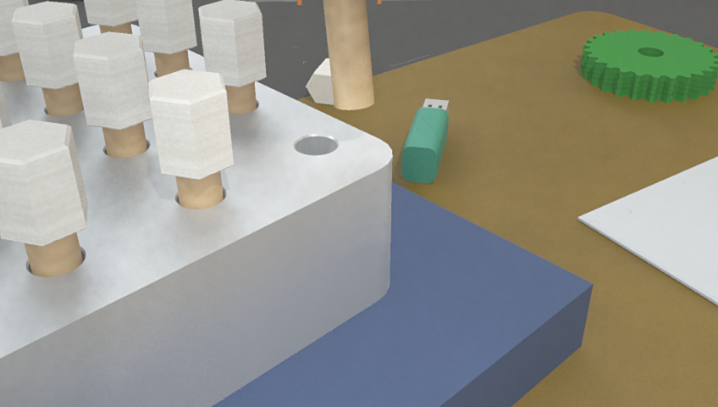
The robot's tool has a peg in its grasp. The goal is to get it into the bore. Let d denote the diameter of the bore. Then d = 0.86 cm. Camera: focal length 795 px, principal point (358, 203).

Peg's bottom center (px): (354, 103)
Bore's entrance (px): (316, 144)
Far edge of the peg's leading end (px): (354, 97)
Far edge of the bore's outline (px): (316, 134)
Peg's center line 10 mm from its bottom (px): (349, 53)
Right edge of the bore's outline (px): (337, 144)
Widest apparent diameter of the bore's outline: 42 px
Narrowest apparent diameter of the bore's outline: 20 px
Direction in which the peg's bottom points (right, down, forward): [0.09, 0.91, 0.41]
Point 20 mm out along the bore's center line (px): (312, 50)
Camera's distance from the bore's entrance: 16.1 cm
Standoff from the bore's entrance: 9 mm
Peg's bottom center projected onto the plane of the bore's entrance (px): (354, 144)
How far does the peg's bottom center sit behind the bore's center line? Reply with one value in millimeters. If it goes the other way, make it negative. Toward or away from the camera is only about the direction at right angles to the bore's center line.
0
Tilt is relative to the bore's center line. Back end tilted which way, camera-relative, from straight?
Away from the camera.
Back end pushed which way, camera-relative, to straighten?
Toward the camera.
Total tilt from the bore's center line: 10°
